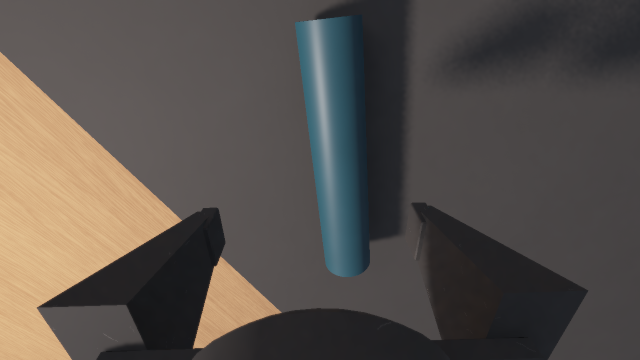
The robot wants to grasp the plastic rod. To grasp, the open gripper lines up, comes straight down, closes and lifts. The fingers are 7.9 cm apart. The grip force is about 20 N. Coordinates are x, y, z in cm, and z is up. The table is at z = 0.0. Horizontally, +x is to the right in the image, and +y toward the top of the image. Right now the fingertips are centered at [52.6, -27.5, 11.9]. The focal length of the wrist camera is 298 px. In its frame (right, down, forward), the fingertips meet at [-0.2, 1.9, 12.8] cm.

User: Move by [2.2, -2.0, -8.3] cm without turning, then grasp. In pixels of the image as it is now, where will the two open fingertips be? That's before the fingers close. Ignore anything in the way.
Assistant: [288, 176] and [400, 173]

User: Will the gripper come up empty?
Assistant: Yes

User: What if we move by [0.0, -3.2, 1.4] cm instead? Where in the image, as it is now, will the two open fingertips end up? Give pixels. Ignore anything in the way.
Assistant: [225, 304] and [406, 299]

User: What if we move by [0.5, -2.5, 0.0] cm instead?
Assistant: [242, 269] and [411, 264]

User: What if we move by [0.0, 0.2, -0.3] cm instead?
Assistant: [223, 218] and [405, 213]

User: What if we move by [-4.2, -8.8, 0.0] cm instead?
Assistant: [170, 353] and [311, 348]

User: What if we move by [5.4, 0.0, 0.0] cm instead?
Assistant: [348, 223] and [530, 218]

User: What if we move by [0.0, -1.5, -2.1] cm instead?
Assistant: [237, 224] and [391, 220]

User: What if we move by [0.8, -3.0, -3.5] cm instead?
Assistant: [259, 230] and [395, 227]

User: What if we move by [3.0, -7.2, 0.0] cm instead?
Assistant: [298, 332] and [442, 327]
